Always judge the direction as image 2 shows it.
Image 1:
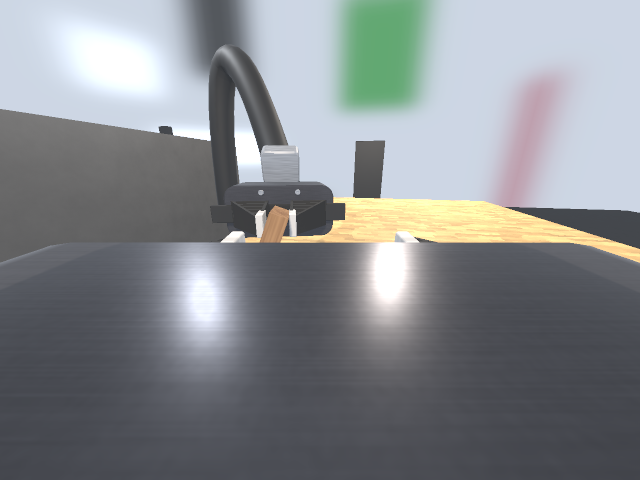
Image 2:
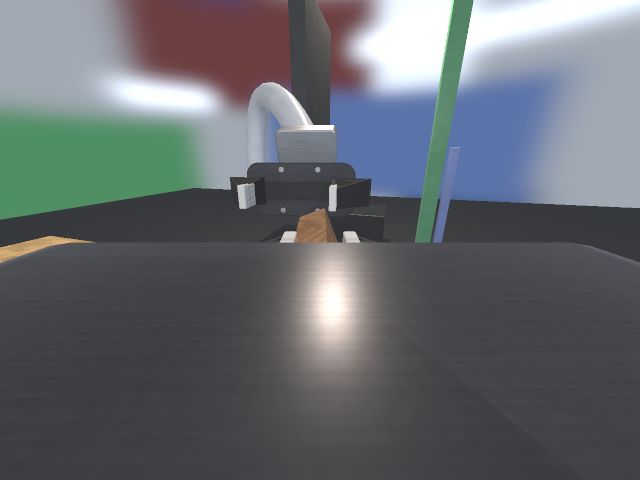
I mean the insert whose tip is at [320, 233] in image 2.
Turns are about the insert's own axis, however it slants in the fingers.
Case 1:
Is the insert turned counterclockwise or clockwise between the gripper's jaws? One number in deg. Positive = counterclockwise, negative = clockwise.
21
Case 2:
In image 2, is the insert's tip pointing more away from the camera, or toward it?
Away
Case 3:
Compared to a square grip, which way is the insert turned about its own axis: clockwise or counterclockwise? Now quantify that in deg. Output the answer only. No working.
Counterclockwise, 21°
